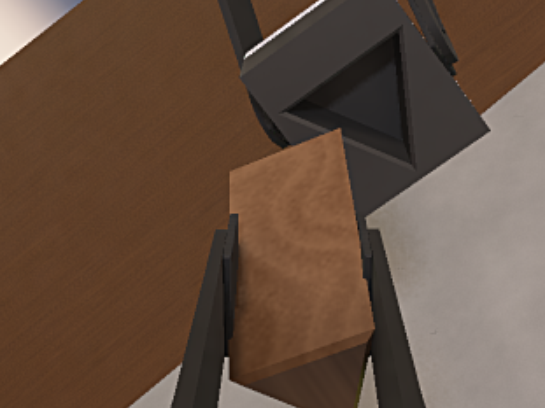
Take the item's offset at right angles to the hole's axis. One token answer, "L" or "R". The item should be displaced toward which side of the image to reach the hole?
R

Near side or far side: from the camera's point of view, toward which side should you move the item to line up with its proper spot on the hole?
Near side

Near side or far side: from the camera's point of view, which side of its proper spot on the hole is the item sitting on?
Far side

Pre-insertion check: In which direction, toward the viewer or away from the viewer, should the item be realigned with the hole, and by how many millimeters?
Toward the viewer, 10.5 mm

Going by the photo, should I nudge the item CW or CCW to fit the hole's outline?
Nudge it 12° CCW.

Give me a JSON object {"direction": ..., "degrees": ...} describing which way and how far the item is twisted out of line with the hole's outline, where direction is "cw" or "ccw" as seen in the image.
{"direction": "cw", "degrees": 12}

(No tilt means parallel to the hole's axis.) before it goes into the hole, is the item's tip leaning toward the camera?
yes
